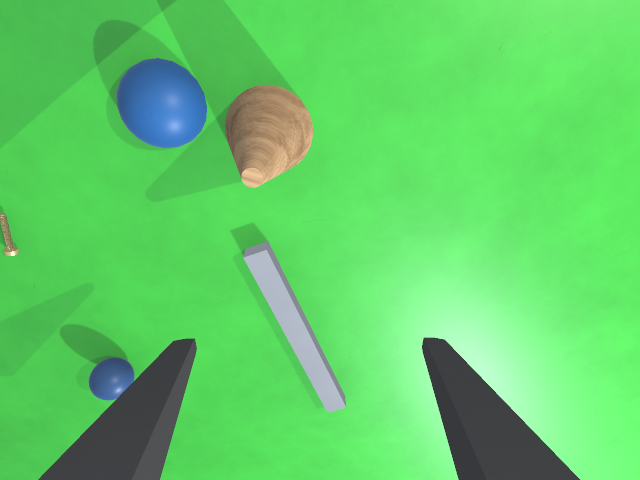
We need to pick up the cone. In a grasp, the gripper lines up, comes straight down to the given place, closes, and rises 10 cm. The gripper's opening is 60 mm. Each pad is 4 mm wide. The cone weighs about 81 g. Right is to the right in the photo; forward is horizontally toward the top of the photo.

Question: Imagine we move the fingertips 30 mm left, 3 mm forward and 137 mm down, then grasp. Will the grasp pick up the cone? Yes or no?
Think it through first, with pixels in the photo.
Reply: Open fingertips: (202, 166) and (310, 166)
Their height above the table: 85 mm
Way in: clear.
The fingers overlap it by 15 mm from their tips.
Width at the pads: 18 mm
Once gripped, the pads press on it about 15° from head-on.
Weight: about 81 g
Center of mass: (265, 142), 1 mm horizontally from the middle of where it's gripped
The pads can hold that.
Answer: Yes
